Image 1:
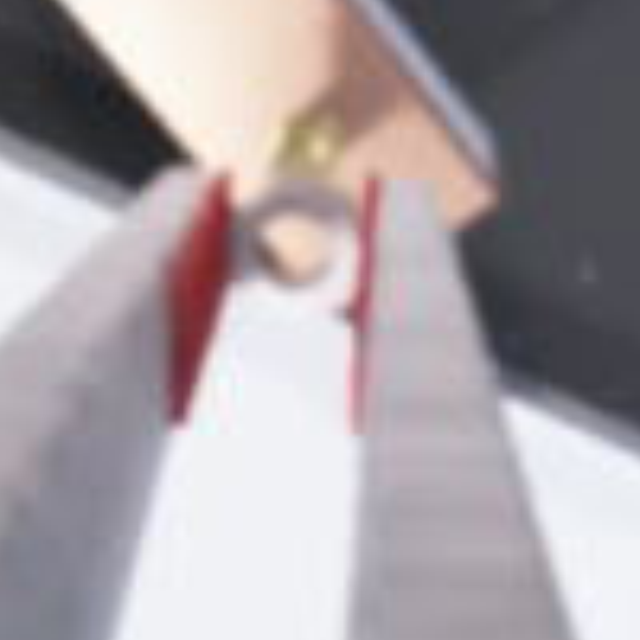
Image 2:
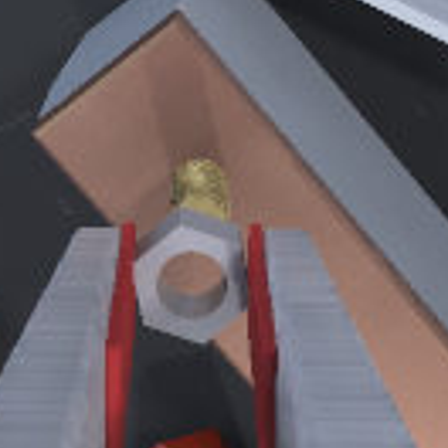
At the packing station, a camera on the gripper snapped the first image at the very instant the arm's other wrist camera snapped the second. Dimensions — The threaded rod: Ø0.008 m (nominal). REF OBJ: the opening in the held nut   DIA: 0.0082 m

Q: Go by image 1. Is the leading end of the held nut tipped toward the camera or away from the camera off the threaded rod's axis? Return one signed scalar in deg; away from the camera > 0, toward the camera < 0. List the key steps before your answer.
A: If it were straight, the held nut would be seen about 20° from end-on
It's seen about 20° from end-on
Its rear end leans 20 - 20 = 0°
=> 0
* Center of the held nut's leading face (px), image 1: [299, 233]
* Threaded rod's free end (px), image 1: [299, 181]
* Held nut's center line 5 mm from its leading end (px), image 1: [295, 250]
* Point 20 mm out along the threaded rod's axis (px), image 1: [285, 241]
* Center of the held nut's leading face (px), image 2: [191, 262]
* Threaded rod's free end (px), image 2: [200, 226]
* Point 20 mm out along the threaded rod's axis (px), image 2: [200, 288]
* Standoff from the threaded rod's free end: 14.7 mm
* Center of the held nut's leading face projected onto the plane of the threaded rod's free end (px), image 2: [192, 219]
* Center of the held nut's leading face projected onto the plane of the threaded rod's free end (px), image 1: [308, 190]
